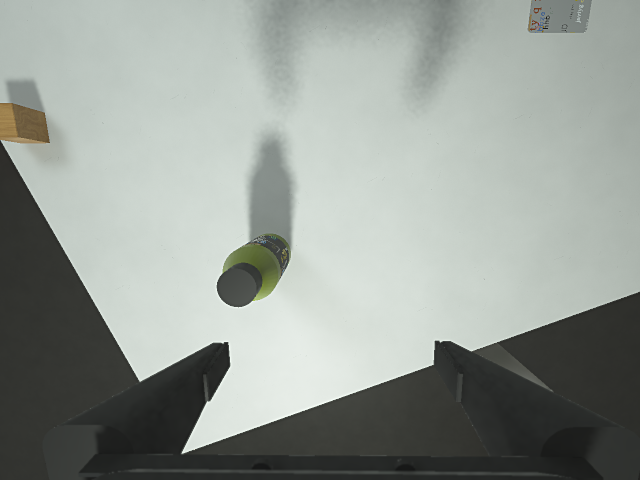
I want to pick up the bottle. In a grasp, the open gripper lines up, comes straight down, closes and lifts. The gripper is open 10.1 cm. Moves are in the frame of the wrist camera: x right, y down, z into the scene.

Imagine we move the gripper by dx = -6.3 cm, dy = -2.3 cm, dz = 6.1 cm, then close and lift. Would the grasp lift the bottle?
Yes

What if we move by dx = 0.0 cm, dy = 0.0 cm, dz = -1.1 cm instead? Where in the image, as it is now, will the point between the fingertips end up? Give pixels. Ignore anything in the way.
(331, 363)

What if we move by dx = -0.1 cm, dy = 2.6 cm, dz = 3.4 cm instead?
(327, 372)
